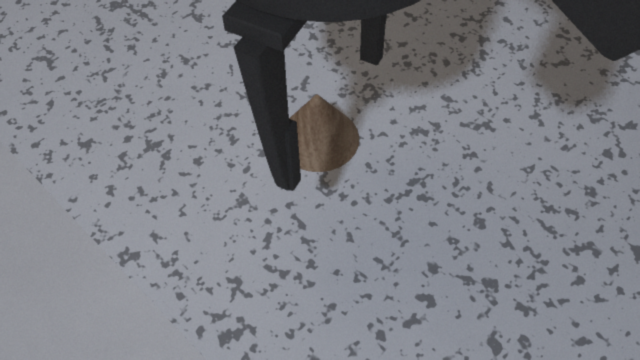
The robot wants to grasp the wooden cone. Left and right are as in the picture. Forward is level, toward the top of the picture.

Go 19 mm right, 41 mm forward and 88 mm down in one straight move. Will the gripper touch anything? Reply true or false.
true
